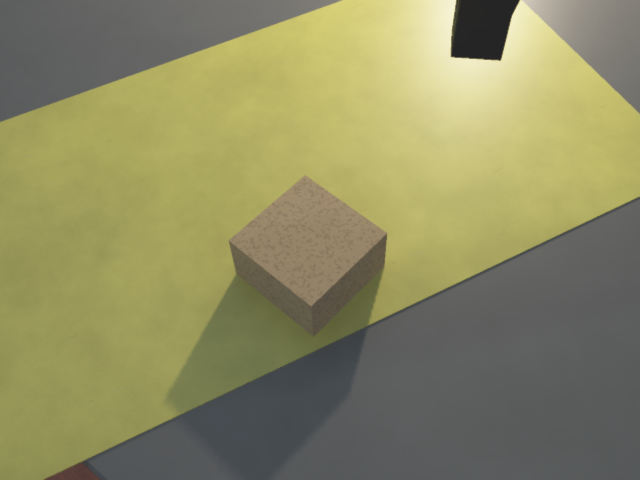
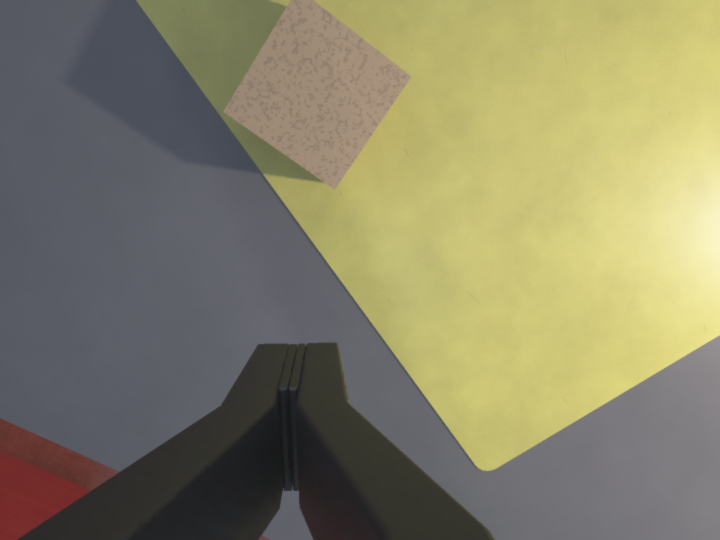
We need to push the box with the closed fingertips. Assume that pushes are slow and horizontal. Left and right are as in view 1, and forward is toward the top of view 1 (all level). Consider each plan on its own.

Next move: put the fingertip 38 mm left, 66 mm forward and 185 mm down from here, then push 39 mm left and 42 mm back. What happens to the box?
It slides, and turns counterclockwise by about 15° (seen from above).

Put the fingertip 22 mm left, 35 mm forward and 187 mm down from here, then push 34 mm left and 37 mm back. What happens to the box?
It slides, and turns clockwise by about 35° (seen from above).

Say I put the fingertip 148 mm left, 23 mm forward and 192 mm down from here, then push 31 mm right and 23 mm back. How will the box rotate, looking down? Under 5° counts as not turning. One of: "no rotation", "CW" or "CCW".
CCW
